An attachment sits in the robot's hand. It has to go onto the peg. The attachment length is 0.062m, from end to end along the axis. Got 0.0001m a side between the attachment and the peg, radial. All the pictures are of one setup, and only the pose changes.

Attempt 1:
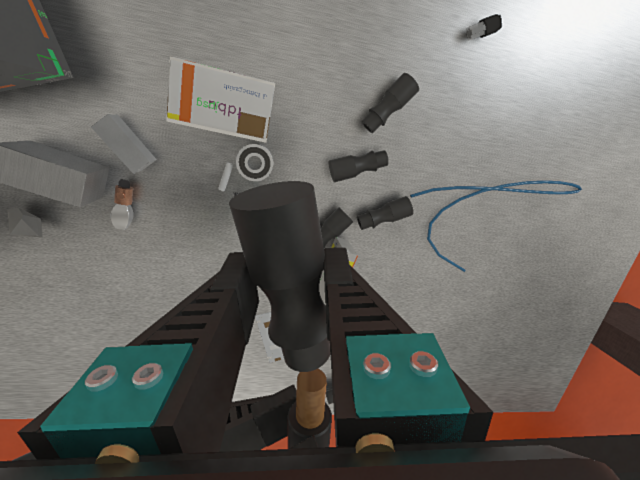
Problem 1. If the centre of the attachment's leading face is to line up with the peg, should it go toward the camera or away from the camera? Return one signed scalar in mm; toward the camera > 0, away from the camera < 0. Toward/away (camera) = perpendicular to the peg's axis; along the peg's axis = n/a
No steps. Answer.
2
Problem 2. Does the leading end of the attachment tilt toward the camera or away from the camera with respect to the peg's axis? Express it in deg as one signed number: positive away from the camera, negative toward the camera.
1
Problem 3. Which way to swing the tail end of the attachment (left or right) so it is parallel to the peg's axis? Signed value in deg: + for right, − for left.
11
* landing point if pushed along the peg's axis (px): [306, 375]
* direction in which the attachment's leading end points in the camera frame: [0.15, 0.89, 0.44]

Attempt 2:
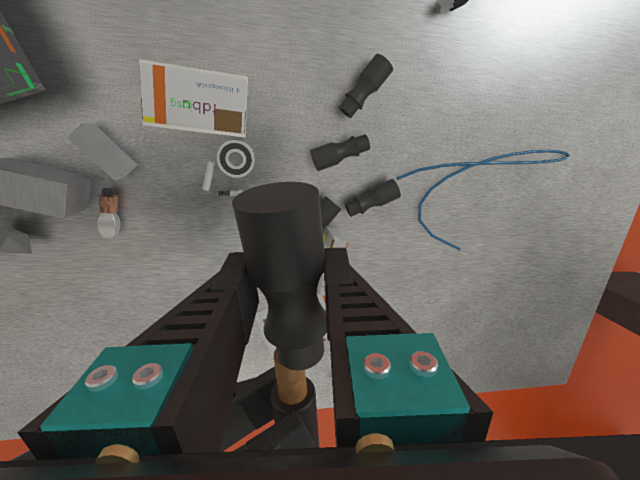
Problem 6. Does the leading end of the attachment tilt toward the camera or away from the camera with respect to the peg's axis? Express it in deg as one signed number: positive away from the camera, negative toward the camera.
3
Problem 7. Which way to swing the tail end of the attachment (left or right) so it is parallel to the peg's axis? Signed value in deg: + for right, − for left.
3
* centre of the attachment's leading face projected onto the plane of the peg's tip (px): [301, 352]
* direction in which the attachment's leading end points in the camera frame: [0.09, 0.88, 0.48]

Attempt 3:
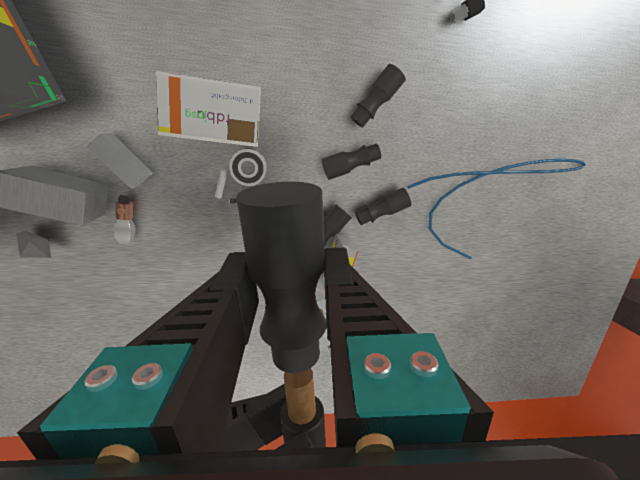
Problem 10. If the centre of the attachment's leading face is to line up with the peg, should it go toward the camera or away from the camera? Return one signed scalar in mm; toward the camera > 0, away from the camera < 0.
0
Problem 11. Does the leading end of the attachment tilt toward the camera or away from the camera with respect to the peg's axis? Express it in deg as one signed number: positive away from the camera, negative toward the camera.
0
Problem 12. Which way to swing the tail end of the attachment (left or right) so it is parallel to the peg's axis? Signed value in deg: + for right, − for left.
0
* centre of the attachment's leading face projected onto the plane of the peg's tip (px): [298, 375]
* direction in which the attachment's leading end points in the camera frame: [0.04, 0.90, 0.43]

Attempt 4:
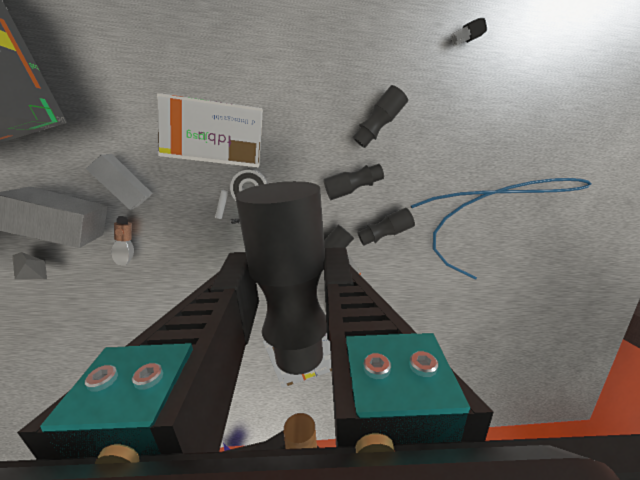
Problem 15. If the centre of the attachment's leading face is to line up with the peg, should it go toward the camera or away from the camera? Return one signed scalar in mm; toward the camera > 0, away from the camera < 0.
12
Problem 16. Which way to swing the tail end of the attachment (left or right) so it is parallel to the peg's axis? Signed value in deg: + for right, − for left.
2
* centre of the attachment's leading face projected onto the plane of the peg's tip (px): [303, 396]
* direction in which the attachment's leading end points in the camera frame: [0.07, 0.92, 0.39]

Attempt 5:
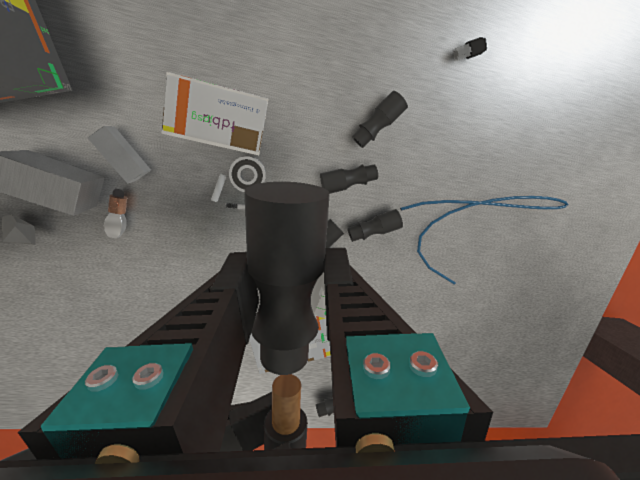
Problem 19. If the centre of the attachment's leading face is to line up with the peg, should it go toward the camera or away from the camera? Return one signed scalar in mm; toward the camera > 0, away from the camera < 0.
-1
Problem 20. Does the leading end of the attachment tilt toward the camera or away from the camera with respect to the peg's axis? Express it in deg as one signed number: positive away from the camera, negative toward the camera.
0
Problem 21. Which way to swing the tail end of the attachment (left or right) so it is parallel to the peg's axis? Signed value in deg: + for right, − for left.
0
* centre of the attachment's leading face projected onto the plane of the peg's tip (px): [283, 388]
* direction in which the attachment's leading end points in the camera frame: [-0.06, 0.92, 0.39]

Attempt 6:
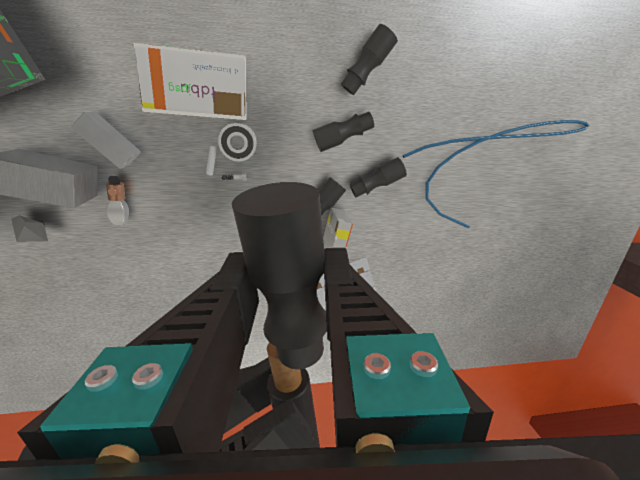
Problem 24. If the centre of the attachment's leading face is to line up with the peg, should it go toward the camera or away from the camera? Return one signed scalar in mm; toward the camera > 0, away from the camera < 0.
-5
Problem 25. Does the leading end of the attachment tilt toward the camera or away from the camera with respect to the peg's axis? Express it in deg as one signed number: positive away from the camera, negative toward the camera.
0
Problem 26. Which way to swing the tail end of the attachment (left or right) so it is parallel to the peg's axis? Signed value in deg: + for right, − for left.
0
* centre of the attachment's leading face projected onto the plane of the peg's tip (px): [301, 352]
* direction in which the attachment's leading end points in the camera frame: [0.08, 0.86, 0.50]

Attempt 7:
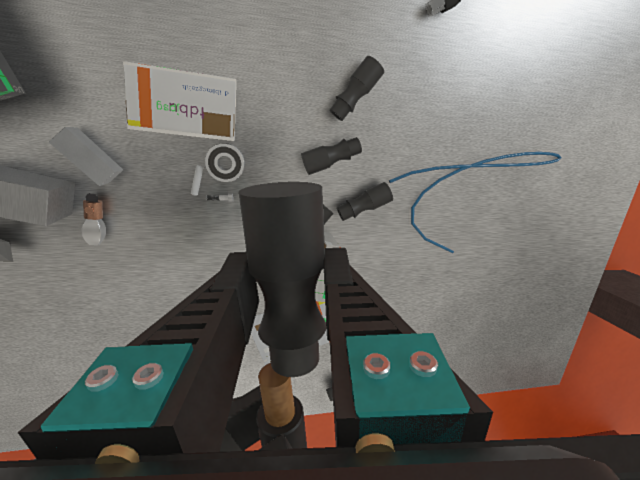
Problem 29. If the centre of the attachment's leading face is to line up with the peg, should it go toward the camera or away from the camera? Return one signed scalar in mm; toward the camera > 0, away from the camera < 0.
1
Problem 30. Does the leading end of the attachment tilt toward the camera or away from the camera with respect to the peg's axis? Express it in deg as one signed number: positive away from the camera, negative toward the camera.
-5
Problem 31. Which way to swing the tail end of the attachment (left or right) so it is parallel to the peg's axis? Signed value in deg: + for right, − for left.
-1
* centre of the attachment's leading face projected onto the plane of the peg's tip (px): [295, 366]
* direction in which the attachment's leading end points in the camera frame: [0.04, 0.94, 0.34]

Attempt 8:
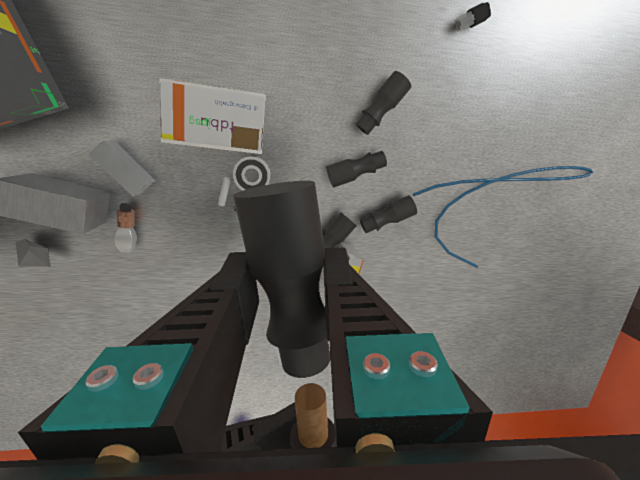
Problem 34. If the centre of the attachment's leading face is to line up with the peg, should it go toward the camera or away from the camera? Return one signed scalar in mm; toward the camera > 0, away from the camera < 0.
5
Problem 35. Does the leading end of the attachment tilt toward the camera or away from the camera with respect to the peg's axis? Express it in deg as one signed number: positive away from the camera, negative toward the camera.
-7
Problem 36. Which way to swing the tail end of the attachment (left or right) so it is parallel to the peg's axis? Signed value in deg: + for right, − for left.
5
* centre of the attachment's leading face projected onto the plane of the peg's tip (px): [308, 385]
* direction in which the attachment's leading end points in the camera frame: [0.14, 0.94, 0.31]
